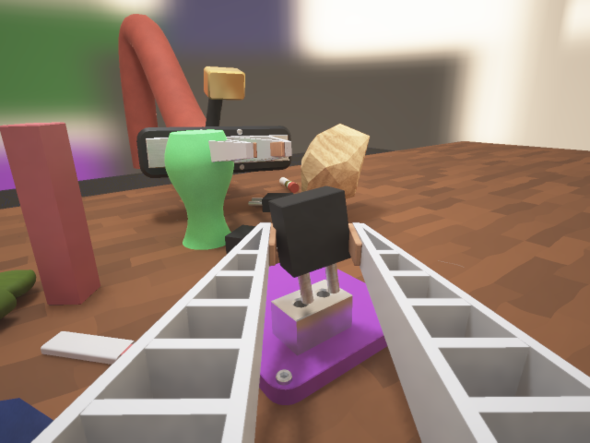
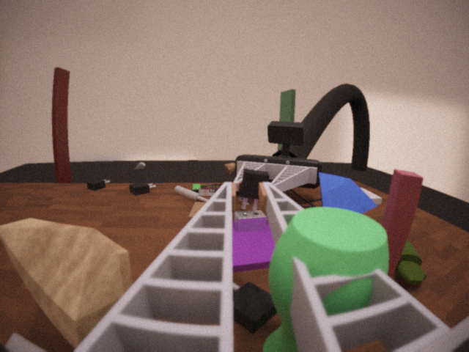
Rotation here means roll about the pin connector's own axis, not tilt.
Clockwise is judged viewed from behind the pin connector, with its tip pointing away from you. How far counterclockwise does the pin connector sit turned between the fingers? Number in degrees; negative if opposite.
23
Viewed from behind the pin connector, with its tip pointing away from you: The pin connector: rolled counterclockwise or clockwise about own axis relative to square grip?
counterclockwise
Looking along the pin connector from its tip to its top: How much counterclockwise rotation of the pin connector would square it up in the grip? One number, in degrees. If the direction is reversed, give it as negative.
23
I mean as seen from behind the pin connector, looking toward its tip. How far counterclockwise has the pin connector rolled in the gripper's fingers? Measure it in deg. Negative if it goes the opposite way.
23
